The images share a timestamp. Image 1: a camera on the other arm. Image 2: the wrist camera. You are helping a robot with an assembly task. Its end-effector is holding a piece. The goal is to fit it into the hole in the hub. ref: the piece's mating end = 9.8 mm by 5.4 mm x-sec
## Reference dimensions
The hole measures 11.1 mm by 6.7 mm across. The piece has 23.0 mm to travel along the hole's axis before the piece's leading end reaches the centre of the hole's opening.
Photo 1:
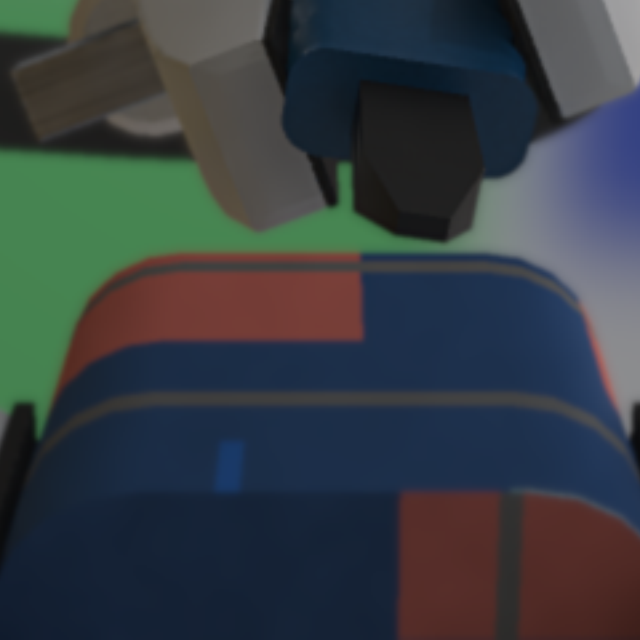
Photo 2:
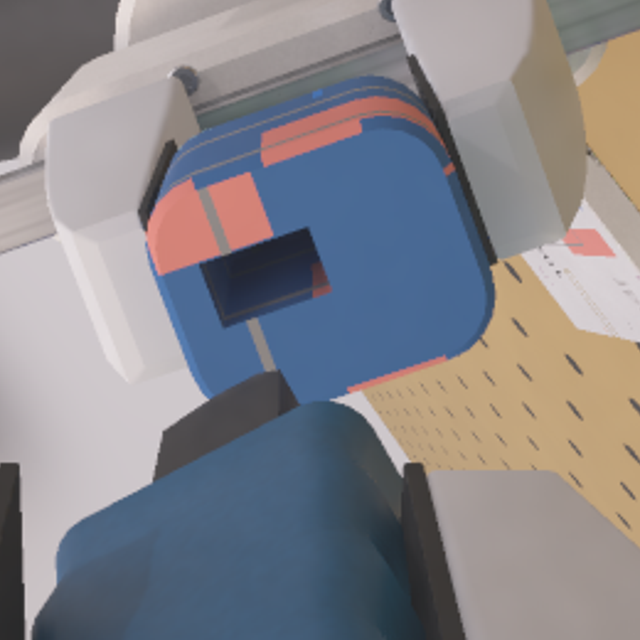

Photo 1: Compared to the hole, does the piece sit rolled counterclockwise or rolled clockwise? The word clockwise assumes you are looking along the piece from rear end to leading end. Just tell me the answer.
Counterclockwise
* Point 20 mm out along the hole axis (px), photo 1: (402, 238)
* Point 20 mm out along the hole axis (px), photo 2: (260, 364)
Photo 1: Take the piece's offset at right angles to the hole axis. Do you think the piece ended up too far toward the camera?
No
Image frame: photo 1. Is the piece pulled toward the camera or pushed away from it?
pushed
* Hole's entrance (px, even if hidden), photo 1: (418, 411)
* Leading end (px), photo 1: (422, 227)
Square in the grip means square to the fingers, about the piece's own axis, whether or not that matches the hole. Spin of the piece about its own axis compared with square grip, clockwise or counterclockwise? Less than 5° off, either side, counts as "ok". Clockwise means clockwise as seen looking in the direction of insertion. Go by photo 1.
Counterclockwise
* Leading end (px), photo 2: (242, 396)
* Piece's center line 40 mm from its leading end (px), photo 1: (399, 30)
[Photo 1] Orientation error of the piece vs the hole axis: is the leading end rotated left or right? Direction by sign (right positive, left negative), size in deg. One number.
0
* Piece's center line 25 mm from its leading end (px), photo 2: (225, 582)
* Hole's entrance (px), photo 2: (265, 277)
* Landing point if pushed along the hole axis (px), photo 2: (252, 291)
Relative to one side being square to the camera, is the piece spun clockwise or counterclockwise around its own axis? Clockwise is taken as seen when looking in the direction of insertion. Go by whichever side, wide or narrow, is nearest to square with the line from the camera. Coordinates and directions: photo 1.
Counterclockwise
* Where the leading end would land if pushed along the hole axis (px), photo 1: (446, 423)
